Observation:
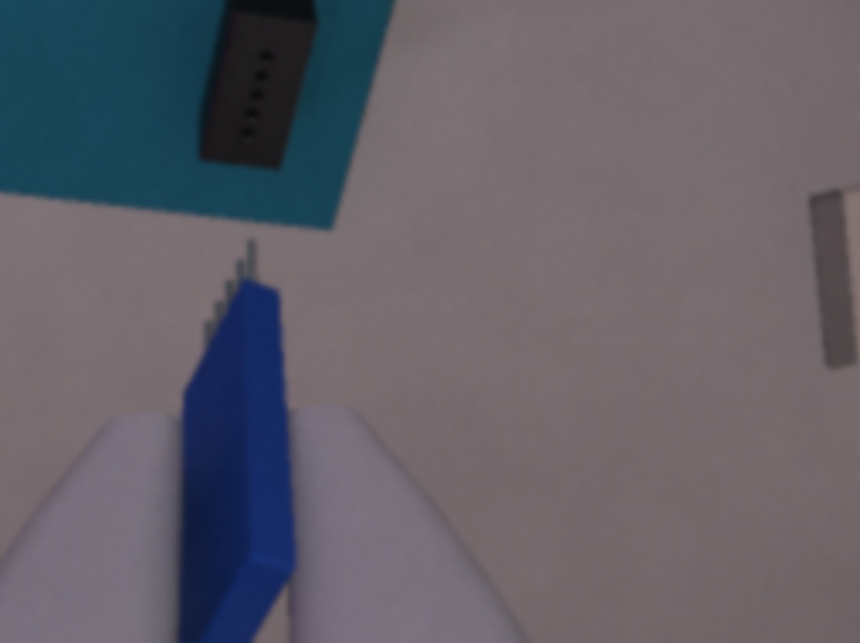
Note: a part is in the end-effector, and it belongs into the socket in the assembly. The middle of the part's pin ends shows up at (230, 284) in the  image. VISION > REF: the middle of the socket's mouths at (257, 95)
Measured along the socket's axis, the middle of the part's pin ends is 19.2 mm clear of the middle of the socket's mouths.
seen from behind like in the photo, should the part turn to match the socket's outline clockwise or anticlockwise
anticlockwise
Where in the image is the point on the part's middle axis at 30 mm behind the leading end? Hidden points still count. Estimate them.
(233, 630)
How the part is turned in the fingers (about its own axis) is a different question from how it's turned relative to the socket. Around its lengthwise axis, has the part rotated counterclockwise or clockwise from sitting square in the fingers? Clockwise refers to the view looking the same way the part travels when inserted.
Clockwise
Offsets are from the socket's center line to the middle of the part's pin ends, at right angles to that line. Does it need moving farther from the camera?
No.
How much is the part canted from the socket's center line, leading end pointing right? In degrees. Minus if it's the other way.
1
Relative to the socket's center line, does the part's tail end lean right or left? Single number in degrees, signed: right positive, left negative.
-1
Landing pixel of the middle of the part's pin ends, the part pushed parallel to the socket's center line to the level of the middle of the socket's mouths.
(224, 140)
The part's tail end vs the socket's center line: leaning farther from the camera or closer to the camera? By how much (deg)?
Closer, 2 degrees
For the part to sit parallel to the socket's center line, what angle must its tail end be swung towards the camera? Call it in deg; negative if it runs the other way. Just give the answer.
-2
